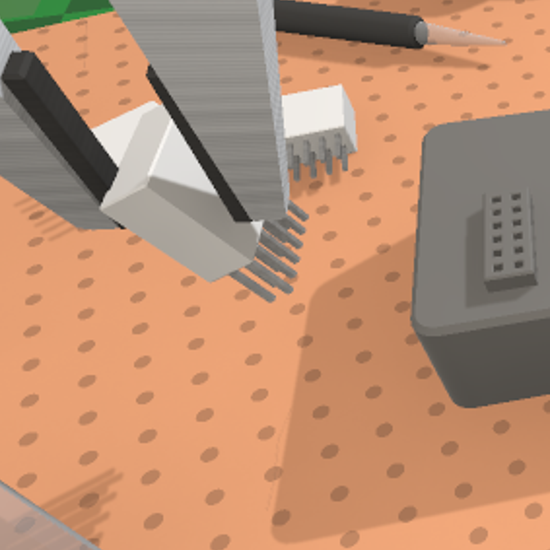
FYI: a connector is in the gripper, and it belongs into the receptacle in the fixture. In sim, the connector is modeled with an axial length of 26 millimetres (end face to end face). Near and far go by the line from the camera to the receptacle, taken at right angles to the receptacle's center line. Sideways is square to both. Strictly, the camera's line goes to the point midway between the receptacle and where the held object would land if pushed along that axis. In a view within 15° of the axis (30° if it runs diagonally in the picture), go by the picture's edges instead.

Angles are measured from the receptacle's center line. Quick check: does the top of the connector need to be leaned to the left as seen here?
No.
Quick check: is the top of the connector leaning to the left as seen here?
Yes.
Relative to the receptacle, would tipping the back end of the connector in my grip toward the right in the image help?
Yes
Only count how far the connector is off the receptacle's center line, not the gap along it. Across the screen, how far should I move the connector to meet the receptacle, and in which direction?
33 mm to the right
